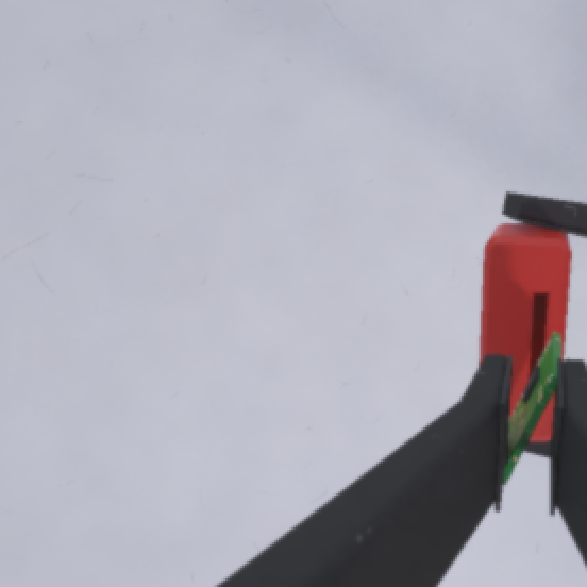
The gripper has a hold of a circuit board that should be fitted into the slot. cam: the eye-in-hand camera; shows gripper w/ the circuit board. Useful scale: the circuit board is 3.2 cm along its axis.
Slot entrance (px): (537,349)
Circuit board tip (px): (533,379)
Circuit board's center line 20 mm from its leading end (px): (530,409)
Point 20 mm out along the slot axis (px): (536,373)

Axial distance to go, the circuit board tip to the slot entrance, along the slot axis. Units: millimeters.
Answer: Hard to tell when looking along the axis: probably 0 to 8 mm. A side view would help.
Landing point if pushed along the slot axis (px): (534,373)
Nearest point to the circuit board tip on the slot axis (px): (537,354)
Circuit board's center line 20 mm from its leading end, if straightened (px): (531,408)

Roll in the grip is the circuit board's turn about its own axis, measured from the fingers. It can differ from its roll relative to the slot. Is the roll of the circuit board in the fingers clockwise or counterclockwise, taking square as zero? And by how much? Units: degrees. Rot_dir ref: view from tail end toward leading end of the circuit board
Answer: Clockwise, 22°

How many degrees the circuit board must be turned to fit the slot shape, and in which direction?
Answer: 22° counterclockwise

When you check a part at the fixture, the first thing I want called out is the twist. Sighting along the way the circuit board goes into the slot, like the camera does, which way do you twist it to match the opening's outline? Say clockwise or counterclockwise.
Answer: counterclockwise

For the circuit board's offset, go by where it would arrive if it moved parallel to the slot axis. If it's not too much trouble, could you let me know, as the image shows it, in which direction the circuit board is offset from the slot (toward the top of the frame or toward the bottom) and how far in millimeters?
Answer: Toward the bottom of the frame, 5 mm

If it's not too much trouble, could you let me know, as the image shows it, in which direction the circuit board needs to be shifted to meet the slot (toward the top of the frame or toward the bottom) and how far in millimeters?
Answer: Toward the top of the frame, 5 mm
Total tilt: 1°
